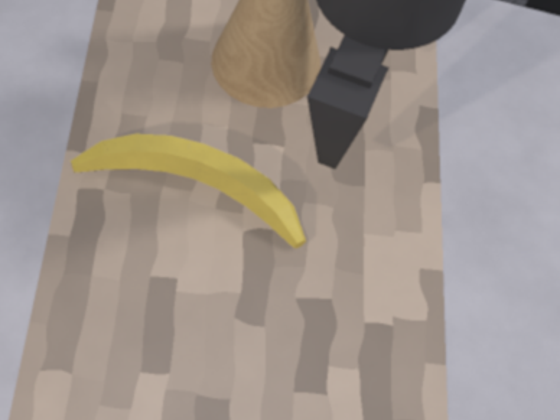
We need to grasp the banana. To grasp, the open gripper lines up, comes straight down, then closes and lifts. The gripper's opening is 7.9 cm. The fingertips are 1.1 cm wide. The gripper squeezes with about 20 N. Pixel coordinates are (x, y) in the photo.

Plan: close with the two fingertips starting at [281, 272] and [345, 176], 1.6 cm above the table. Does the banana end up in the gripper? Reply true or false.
false
